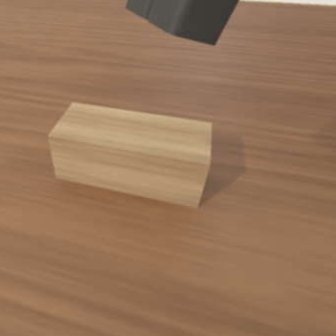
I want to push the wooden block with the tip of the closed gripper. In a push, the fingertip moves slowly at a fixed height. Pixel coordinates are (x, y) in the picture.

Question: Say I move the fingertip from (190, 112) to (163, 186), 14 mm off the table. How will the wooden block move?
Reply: It slides, and turns clockwise by about 45° (seen from above).
